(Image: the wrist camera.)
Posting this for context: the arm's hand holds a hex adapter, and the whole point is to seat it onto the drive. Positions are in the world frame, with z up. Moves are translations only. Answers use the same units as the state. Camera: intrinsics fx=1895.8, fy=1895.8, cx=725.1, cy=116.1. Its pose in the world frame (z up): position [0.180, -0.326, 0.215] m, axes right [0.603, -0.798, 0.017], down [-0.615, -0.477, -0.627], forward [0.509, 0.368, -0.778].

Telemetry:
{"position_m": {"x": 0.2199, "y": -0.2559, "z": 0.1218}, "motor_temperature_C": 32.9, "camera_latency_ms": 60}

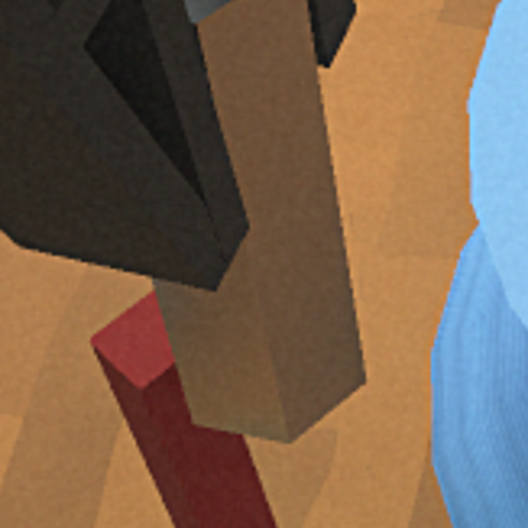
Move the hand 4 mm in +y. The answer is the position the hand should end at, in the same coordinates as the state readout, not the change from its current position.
{"x": 0.2199, "y": -0.2519, "z": 0.1218}
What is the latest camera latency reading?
60 ms
